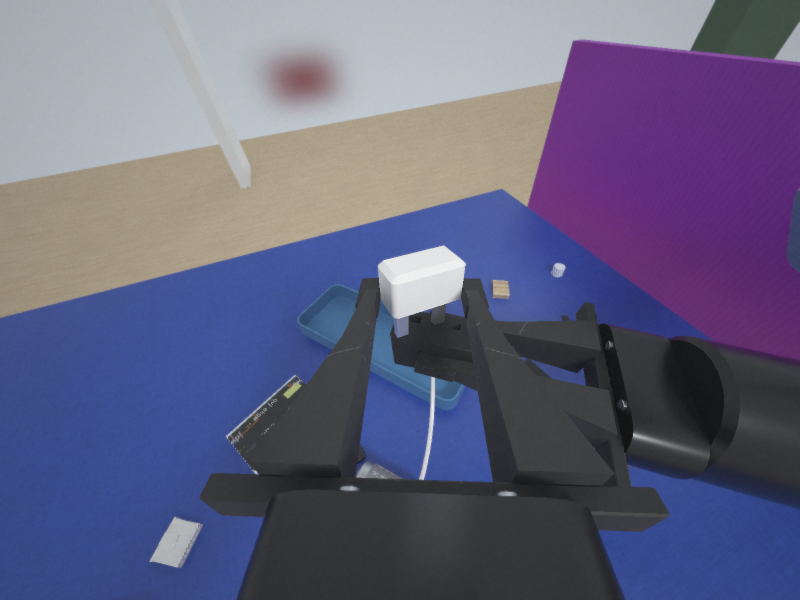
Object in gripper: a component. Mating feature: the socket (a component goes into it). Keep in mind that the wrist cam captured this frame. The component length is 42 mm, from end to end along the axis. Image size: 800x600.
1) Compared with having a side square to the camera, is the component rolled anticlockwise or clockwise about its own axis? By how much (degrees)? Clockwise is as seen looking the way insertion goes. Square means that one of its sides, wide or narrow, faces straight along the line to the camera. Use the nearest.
anticlockwise, 29 degrees
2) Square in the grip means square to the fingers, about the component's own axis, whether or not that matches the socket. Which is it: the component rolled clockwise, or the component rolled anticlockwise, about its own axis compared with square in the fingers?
anticlockwise
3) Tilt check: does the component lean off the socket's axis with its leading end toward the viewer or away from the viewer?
toward
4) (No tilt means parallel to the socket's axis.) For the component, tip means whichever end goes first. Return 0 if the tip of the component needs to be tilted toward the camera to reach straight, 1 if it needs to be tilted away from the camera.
1
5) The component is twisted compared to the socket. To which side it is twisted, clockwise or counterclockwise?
Counterclockwise
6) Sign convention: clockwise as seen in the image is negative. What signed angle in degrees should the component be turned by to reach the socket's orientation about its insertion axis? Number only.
-40
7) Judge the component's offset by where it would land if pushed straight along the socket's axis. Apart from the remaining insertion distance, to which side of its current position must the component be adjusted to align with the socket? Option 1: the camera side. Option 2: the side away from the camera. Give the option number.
2
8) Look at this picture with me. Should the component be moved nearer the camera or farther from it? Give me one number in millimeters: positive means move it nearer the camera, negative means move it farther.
-5.4 mm
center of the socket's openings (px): (434, 322)
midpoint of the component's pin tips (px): (420, 328)
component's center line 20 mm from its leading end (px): (420, 298)
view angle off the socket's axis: 39 degrees
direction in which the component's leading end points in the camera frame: [0.02, 0.77, 0.63]
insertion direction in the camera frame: [0.06, 0.66, 0.75]
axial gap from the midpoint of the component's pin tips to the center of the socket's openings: 1.7 mm
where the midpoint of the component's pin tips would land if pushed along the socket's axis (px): (420, 329)
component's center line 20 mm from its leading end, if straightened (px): (419, 302)
